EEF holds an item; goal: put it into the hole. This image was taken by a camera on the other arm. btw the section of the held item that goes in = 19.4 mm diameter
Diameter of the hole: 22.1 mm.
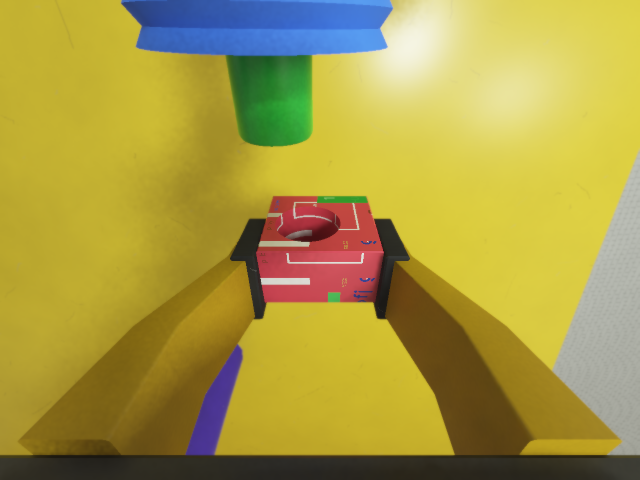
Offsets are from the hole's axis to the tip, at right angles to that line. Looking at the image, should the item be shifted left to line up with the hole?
No

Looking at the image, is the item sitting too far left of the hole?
Yes

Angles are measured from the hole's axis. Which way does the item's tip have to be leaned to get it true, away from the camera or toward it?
Toward

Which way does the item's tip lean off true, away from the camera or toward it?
Away

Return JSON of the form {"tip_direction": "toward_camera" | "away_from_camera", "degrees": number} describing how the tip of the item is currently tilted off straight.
{"tip_direction": "away_from_camera", "degrees": 2.3}

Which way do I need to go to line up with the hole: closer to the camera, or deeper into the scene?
Deeper into the scene.
